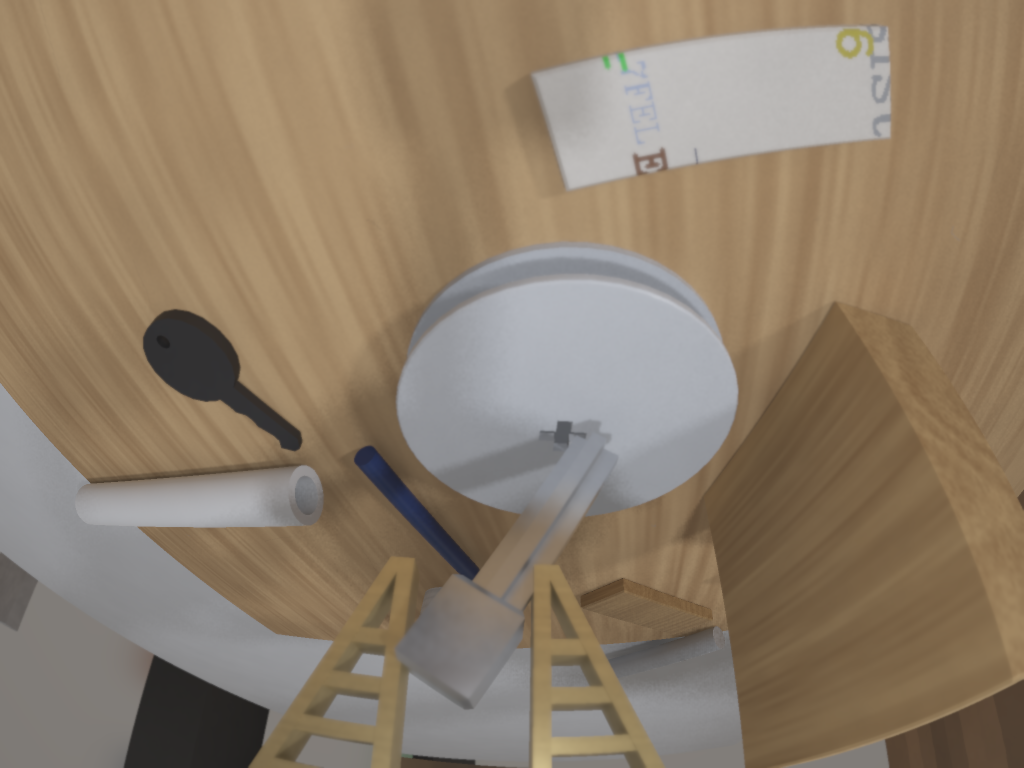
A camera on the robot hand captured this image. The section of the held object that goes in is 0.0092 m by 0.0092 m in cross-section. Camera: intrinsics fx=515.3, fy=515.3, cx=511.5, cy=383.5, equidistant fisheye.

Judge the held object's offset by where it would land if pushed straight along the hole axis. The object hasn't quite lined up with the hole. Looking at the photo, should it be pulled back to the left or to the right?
It should be pulled back to the left.

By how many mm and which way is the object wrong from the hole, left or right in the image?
7 mm right

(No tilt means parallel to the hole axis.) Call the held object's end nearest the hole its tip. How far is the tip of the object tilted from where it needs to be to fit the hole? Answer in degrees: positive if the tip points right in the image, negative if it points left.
+30°

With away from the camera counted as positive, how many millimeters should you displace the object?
1 mm
